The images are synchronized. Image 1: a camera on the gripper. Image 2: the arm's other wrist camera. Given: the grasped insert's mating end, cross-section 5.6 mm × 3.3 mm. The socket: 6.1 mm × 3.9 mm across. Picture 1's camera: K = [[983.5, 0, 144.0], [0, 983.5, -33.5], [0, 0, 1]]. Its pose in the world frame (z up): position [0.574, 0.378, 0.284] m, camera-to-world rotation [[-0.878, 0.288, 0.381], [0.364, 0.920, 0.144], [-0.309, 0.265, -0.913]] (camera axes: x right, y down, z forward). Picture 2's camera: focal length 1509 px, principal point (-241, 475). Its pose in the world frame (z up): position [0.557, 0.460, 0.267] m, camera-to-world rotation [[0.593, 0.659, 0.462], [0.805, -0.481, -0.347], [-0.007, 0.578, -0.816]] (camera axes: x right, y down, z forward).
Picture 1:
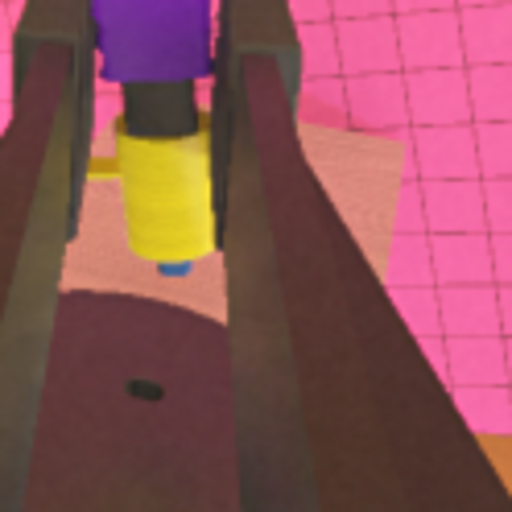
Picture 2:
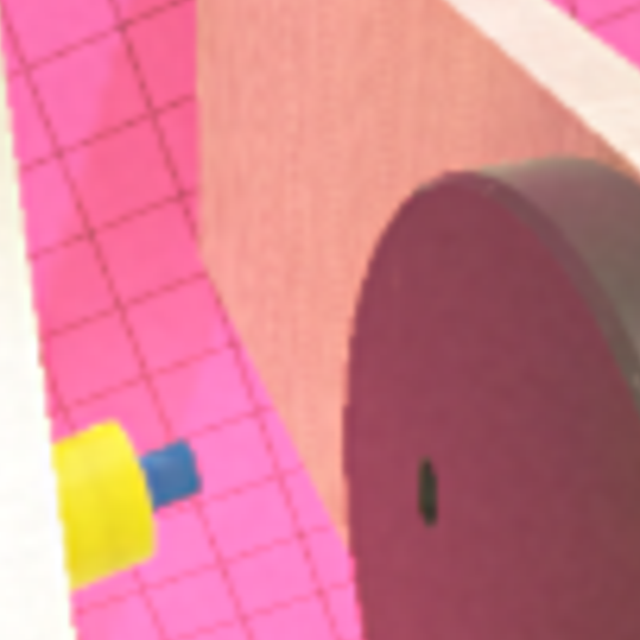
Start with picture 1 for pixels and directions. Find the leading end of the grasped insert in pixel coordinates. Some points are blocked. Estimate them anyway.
(174, 267)

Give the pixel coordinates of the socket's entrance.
(144, 389)

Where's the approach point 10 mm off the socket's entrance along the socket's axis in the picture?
(148, 334)

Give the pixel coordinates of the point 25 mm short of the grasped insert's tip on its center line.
(165, 155)

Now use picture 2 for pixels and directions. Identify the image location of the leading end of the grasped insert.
(191, 466)

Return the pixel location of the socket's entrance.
(427, 493)

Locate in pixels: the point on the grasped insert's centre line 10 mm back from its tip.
(91, 506)

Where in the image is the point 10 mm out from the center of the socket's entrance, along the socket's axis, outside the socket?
(307, 509)

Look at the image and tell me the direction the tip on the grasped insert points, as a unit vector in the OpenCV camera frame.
[0.92, -0.35, 0.17]

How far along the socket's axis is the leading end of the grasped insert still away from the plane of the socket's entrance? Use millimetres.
18.4 mm

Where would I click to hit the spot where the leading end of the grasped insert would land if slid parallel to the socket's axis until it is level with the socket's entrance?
(404, 436)

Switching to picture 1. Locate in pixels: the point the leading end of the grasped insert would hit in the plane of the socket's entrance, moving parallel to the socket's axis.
(166, 367)

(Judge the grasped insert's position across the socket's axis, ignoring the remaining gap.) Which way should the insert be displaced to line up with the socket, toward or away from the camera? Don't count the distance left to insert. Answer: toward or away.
toward

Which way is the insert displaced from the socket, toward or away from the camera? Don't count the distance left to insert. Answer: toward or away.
away

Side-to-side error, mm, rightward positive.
3.2 mm

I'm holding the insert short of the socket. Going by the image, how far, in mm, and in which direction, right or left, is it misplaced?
3.2 mm, right

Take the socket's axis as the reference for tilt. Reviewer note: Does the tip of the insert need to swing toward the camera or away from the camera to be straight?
The tip needs to swing 19° toward the camera.

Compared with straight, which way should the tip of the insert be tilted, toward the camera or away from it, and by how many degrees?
Toward the camera, 19°

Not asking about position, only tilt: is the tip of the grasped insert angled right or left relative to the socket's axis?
right

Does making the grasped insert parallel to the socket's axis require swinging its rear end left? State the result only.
no

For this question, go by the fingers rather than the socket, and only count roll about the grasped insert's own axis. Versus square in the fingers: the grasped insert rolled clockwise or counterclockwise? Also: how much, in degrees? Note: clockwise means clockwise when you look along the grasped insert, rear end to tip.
Unclear from this view: probably between 11 degrees clockwise and 27 degrees counterclockwise. A closer look or another angle would help.

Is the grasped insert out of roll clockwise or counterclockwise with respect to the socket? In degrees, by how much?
Unclear from this view: probably between 11 degrees clockwise and 27 degrees counterclockwise. I'd look again from closer, or from another side.

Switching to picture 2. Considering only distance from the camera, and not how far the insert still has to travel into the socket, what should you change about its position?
Move it closer to the camera
